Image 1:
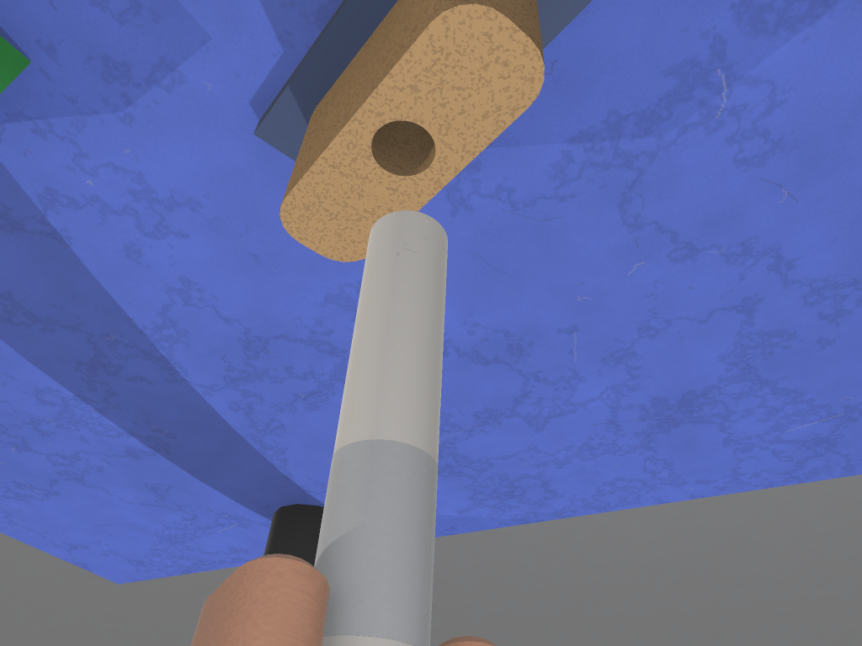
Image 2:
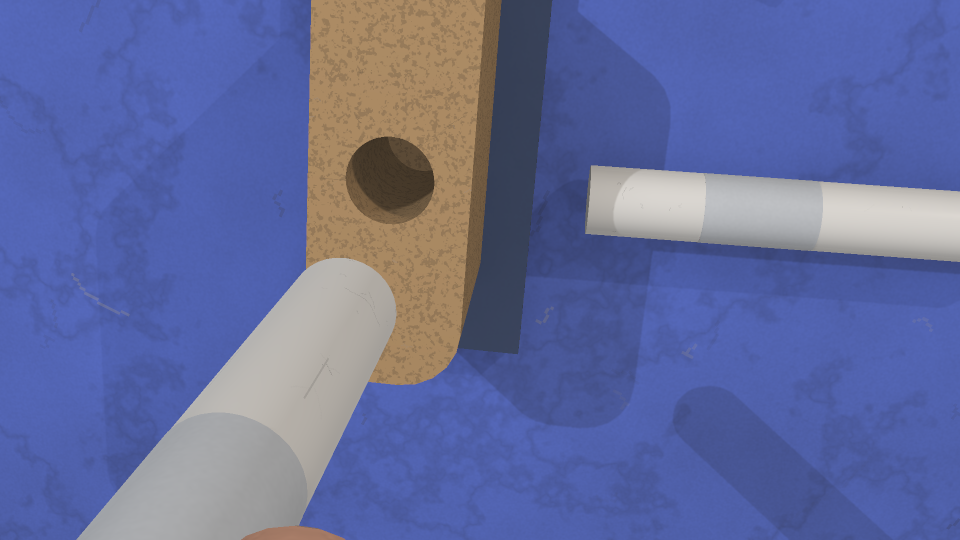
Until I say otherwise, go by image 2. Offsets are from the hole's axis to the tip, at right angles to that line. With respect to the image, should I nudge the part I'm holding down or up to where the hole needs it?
up
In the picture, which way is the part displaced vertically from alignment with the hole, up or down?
Down
